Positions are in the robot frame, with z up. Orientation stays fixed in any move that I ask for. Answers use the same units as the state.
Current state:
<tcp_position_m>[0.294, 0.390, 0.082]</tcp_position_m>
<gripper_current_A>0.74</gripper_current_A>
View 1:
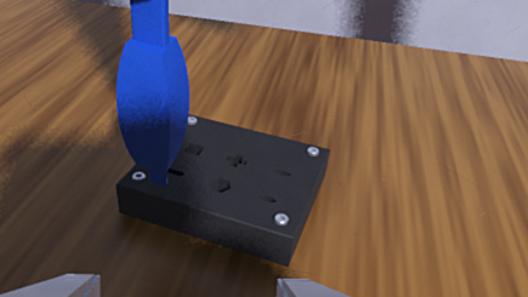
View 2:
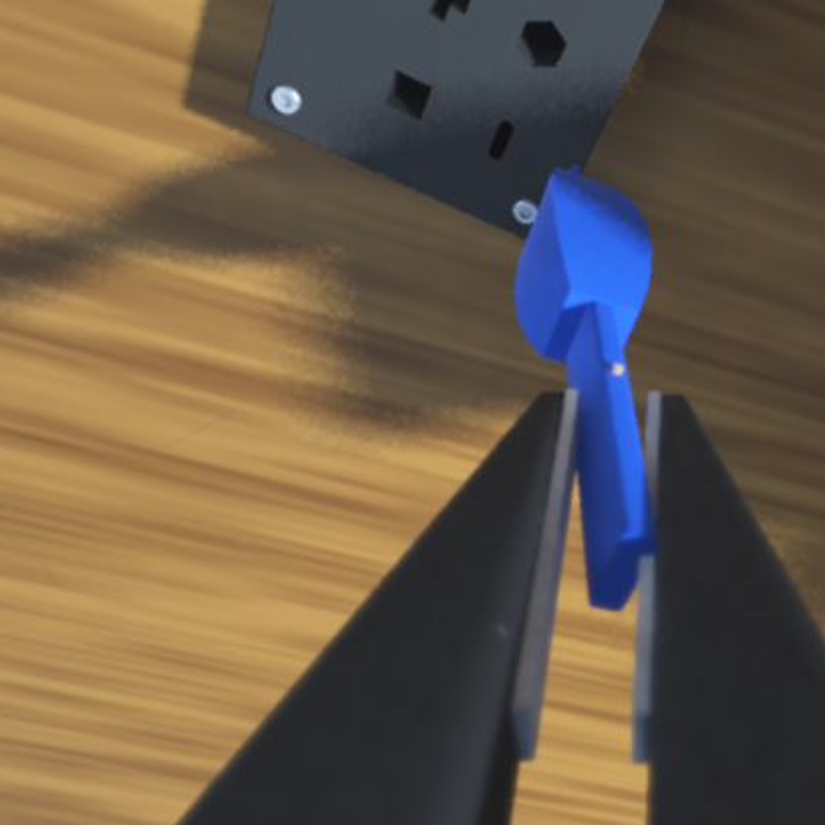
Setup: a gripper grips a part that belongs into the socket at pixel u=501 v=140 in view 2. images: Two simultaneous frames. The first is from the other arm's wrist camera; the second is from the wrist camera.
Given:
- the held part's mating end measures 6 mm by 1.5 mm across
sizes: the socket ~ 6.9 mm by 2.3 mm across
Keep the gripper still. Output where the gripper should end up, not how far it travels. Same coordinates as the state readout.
[0.294, 0.390, 0.082]
